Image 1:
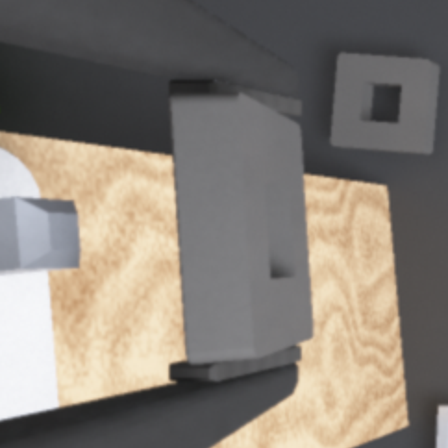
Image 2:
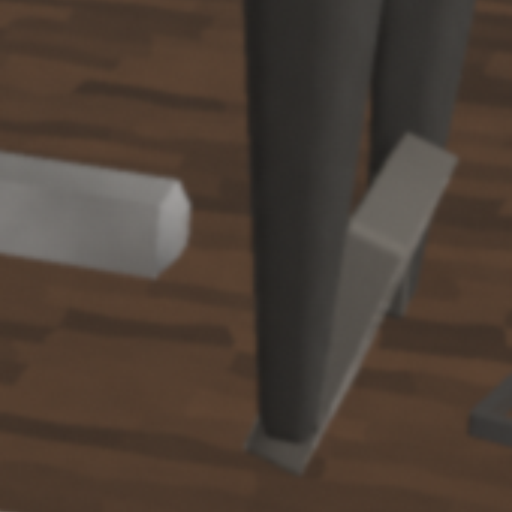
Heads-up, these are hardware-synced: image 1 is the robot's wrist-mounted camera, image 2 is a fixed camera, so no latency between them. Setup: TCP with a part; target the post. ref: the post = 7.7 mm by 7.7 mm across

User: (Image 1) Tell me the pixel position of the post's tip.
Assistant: (64, 231)
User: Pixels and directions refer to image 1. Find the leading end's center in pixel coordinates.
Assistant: (219, 232)
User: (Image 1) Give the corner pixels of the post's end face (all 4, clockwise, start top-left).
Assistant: (47, 212), (78, 214), (81, 250), (50, 250)
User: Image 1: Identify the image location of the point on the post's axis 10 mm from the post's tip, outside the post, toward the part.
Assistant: (156, 222)
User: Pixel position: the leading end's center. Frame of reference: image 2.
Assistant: (324, 287)
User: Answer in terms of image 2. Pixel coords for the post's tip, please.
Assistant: (183, 231)
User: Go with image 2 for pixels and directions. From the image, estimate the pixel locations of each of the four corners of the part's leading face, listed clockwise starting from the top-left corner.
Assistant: (406, 127), (303, 346), (239, 453), (348, 220)
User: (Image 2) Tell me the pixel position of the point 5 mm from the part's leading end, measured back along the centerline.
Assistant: (370, 309)
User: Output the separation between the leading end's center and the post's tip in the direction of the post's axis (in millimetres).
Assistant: 15
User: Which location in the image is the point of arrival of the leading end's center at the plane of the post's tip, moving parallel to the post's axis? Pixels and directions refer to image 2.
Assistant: (178, 262)
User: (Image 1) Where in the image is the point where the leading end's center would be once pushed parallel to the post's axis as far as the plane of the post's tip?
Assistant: (86, 245)
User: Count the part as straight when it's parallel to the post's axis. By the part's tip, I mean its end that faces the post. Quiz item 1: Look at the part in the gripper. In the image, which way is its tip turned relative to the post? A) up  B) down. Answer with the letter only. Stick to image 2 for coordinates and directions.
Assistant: A
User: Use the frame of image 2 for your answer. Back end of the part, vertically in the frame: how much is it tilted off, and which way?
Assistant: 17°, down
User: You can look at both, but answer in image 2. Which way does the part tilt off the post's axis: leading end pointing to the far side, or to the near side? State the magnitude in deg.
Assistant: 6 degrees to the near side
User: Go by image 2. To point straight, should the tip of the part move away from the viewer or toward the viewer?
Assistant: away
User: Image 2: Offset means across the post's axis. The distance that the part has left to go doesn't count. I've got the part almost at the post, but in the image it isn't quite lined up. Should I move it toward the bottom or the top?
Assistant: top
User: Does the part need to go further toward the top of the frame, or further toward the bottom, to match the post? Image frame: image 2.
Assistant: Further toward the top
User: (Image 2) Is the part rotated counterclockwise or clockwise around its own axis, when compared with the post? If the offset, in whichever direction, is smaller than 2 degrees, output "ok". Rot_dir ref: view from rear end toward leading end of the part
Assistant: ok
